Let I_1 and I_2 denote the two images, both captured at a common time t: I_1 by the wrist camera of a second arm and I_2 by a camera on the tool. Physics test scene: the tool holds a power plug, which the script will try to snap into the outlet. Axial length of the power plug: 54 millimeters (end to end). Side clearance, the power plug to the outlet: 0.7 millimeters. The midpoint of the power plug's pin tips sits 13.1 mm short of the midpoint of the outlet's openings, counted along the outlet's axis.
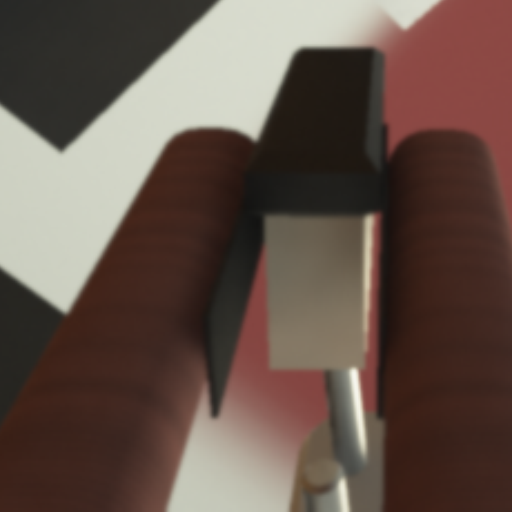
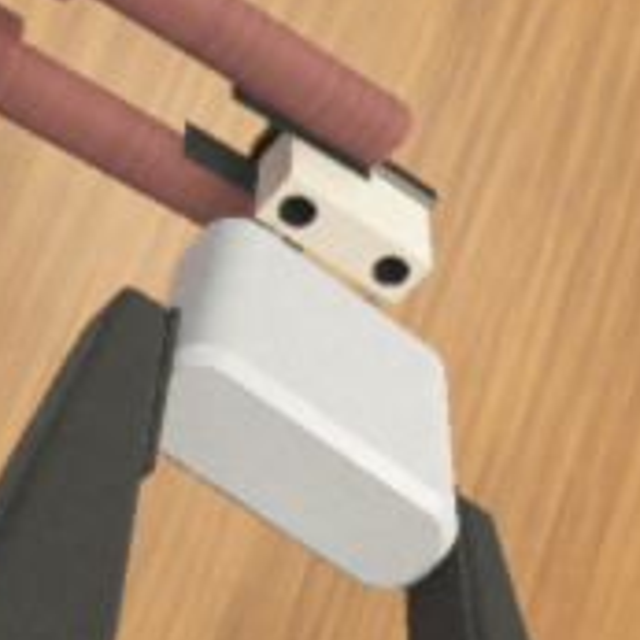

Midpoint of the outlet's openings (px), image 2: (344, 241)
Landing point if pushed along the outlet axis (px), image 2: (318, 222)
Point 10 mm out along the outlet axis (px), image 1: (331, 345)
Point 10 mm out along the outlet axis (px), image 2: (344, 278)
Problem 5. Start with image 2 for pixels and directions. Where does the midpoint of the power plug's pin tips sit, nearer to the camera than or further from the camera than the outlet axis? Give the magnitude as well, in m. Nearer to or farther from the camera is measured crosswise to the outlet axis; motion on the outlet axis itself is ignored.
0.004 m nearer
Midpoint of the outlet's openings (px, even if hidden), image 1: (330, 274)
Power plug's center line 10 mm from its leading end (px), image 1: (340, 482)
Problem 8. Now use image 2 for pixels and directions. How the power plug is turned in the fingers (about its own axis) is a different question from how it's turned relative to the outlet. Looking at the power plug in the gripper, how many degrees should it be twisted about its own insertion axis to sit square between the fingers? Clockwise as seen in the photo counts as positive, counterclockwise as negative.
2°
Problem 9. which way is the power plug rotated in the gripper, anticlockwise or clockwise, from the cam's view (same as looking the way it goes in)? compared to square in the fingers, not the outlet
anticlockwise
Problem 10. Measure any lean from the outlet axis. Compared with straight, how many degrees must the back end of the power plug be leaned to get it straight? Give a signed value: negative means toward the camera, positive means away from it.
+10°
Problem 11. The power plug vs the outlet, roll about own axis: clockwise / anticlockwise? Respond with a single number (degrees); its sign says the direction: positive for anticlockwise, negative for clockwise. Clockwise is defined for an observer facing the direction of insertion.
0
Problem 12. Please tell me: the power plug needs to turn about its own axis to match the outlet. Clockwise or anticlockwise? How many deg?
0°
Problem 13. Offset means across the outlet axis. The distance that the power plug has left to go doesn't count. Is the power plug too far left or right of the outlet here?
left
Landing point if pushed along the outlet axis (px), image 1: (329, 307)
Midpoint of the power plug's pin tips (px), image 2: (317, 270)
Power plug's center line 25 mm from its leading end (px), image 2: (308, 353)
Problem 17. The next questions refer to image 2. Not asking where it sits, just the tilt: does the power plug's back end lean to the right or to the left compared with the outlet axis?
Left
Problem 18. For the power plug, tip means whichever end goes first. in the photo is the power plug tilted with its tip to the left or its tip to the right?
right
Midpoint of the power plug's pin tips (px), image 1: (330, 404)
